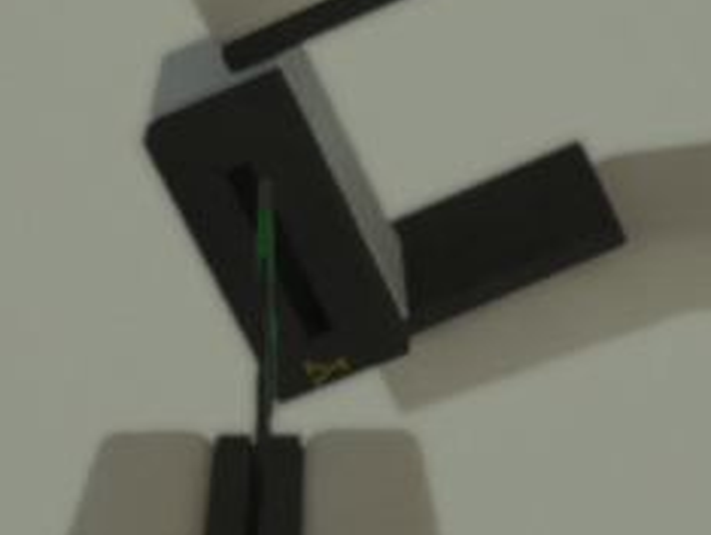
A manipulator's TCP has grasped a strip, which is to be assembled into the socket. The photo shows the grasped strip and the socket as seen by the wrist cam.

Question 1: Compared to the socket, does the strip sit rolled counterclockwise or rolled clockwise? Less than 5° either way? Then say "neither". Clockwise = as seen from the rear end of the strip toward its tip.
Clockwise
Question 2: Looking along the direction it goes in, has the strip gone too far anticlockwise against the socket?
No
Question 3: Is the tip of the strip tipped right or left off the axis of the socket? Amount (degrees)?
Left, 1°
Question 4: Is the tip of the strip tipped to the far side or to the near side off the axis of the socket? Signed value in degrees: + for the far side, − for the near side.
-12
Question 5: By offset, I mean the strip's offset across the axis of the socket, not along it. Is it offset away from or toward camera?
Toward
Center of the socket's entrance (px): [278, 252]
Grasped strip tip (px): [267, 257]
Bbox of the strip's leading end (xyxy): [259, 179, 275, 332]
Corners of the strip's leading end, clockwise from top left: [259, 179], [272, 179], [275, 332], [263, 332]
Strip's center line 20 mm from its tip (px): [263, 429]
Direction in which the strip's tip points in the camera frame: [-0.03, -0.48, 0.88]
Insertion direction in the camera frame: [-0.02, -0.29, 0.96]
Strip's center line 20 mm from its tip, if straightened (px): [260, 384]
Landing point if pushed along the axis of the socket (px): [269, 235]
